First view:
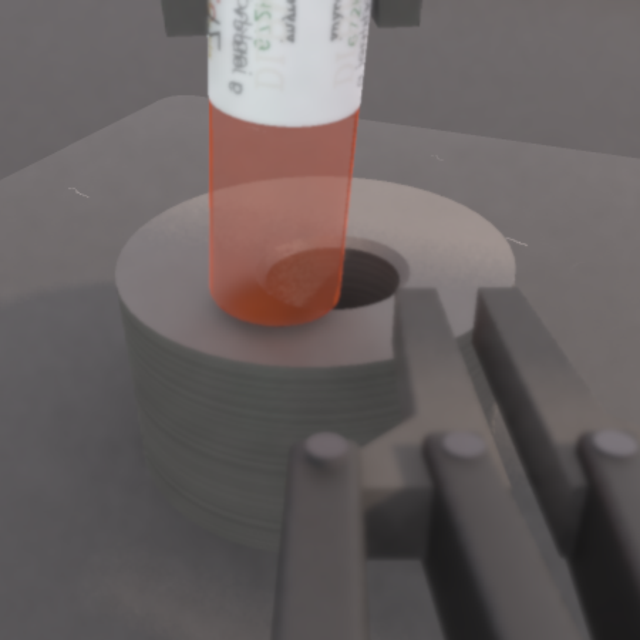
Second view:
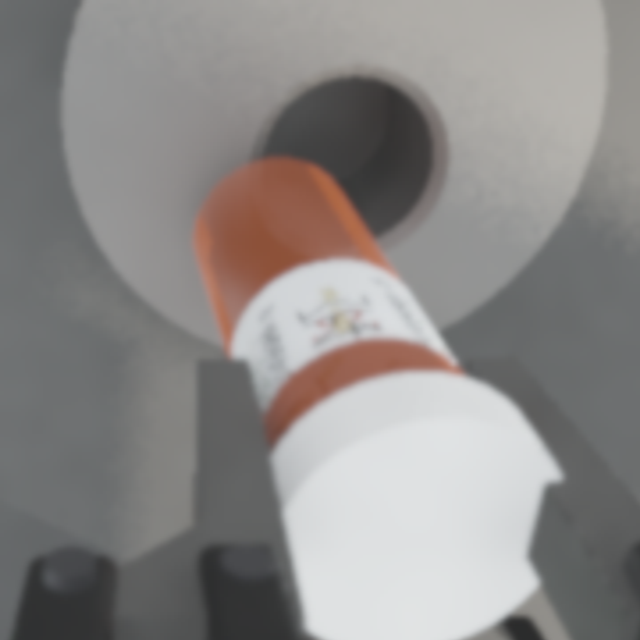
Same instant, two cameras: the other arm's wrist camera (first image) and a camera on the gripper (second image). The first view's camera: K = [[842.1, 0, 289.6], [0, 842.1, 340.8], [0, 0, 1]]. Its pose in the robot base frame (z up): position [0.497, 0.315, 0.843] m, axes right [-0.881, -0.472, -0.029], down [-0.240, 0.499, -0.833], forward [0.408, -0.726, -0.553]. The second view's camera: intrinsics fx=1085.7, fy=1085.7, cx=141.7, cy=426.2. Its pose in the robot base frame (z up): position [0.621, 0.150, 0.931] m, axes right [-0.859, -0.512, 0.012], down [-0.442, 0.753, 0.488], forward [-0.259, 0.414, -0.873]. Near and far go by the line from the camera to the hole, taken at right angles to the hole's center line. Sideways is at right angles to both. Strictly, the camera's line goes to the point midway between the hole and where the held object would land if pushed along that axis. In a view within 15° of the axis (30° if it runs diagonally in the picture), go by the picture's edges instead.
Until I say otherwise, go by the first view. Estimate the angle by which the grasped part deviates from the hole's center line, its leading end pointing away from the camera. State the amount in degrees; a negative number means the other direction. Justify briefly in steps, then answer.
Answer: If it were straight, the grasped part would be seen about 60° from end-on
It's seen about 56° from end-on
Its rear end leans 60 - 56 = 4° closer to the camera, so its leading end points farther from the camera
Answer: +4
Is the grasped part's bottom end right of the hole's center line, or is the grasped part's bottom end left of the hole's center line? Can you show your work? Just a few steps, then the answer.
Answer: Leading end at x=274, y=291, hole at x=332, y=270
Gap along the axis ≈ 1.4 mm
Pushed straight in, it lands at x=275, y=297
Its miss has a component of 58.0 px left
Scale that way ≈ 4.86 px/mm
Offset = 58.0 / 4.86 = 11.9 mm
Answer: Left
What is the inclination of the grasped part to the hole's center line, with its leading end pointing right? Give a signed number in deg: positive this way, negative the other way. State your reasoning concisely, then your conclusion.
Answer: Leading end at x=274, y=291
50 mm back along its center line: x=287, y=38
If it were straight, that would be at x=263, y=32
The difference has a component of 24.7 px right
At about 6.04 px/mm, that's 24.7 / 6.04 = 4.1 mm
Its rear end leans asin(4.1 / 50) = 5° that way, so its leading end points left
Answer: -5
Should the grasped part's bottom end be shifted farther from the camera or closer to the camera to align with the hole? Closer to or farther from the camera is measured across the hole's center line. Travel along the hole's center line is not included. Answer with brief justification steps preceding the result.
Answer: The first view: leading end at x=274, y=291, hole at x=332, y=270
The second view: leading end at x=270, y=231, hole at x=349, y=167
Let g be the gap along the axis, d the offset away from the first view's camera, and s the offset to the right in the first view
s ≈ -11.9 mm
In the first view it looks -4.3 mm out along the axis: 0.88 g + 0.48 d + 0.02 s = -4.3
In the second view it looks 1.4 mm out along the axis: 0.33 g - 0.74 d + 0.59 s = 1.4
Solving: g = 1.3 mm, d = -10.8 mm
Answer: Farther
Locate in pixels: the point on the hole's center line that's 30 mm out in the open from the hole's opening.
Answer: x=332, y=132
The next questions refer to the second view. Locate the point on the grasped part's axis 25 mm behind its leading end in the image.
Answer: x=302, y=298
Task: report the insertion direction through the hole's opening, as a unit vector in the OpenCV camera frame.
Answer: [-0.01, -0.49, 0.87]
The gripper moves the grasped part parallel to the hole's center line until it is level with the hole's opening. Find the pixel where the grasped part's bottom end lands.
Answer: x=269, y=228
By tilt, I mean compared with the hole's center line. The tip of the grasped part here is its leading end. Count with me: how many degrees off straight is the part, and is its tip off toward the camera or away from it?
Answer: 6 degrees, toward the camera.
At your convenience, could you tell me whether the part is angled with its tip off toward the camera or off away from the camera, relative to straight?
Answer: Toward
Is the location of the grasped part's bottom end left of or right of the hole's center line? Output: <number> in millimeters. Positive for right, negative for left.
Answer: -15.9
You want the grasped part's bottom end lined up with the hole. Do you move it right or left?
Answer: Right
